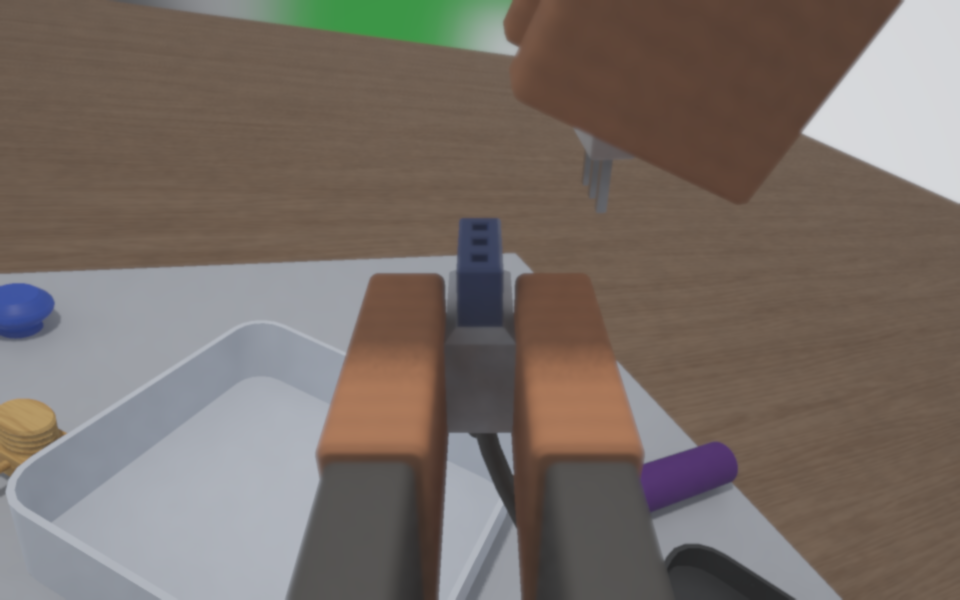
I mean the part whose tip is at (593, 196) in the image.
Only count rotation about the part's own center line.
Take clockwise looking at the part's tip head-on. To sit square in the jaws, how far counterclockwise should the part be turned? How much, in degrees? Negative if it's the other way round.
4

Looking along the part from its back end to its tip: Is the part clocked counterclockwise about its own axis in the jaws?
Yes

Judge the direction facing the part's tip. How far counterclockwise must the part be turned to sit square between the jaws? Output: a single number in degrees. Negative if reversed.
4
